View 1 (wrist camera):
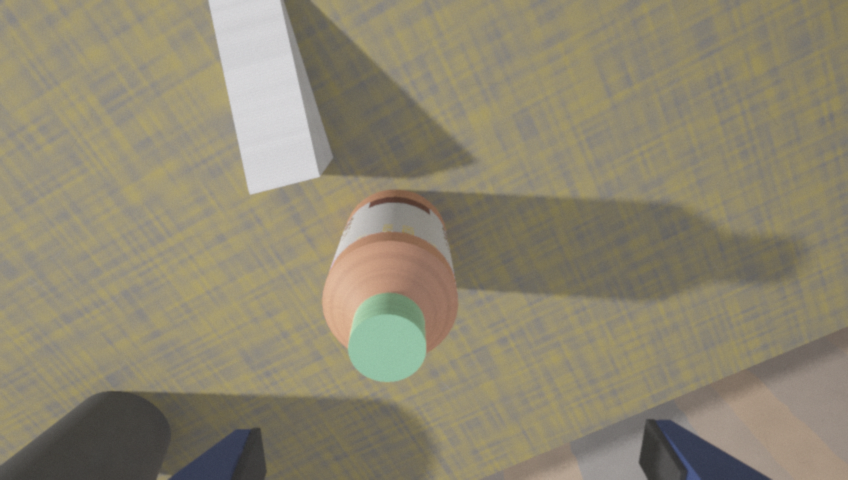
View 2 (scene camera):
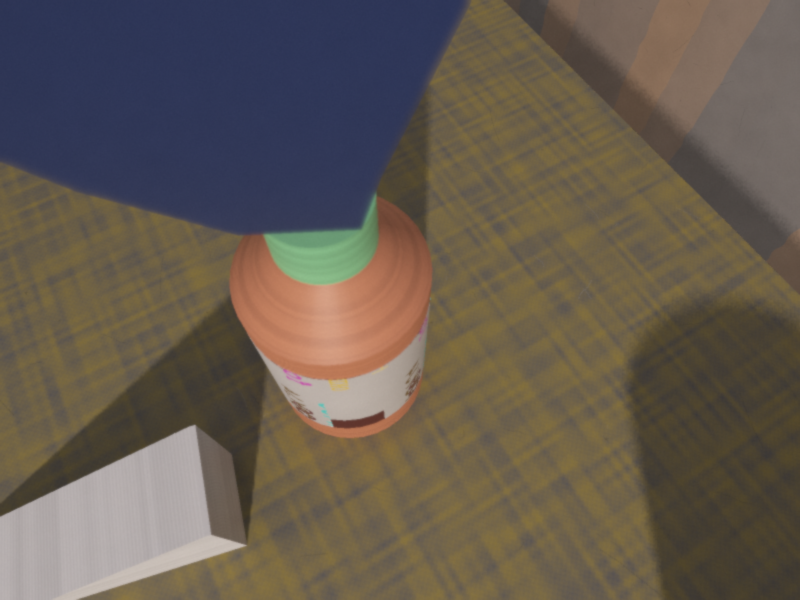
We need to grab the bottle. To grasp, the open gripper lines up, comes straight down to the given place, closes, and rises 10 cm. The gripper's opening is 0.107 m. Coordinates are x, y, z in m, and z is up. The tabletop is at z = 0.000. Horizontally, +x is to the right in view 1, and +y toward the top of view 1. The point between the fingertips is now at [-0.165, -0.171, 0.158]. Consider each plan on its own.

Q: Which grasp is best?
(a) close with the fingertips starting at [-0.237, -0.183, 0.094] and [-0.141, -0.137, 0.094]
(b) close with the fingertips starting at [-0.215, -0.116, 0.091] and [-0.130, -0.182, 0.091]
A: (a)

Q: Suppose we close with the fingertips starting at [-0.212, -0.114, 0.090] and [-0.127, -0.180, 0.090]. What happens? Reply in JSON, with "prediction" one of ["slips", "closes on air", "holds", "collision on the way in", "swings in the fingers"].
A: {"prediction": "slips"}

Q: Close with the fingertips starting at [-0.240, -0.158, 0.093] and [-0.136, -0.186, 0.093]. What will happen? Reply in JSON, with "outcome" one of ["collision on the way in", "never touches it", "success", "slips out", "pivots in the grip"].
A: {"outcome": "success"}

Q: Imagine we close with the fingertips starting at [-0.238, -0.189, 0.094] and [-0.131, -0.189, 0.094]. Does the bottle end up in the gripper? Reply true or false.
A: false

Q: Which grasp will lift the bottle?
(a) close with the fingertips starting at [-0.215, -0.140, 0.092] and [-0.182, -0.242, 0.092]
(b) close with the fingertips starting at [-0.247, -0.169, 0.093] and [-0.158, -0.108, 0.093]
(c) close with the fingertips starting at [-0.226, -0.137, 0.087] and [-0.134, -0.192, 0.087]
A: (c)

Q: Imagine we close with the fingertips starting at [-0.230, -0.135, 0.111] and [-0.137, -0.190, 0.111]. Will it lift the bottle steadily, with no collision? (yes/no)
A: yes

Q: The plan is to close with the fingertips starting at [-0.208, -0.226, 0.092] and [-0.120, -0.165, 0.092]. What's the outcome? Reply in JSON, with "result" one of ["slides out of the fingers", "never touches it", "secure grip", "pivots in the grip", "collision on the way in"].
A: {"result": "never touches it"}

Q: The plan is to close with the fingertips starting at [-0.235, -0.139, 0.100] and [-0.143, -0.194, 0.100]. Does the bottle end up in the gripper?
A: Yes

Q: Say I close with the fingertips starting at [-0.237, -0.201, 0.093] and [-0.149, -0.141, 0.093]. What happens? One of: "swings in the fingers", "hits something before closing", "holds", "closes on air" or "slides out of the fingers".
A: holds

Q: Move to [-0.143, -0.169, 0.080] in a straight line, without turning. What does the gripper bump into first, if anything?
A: The bottle

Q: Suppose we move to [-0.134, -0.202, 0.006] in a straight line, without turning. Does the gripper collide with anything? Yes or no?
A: Yes
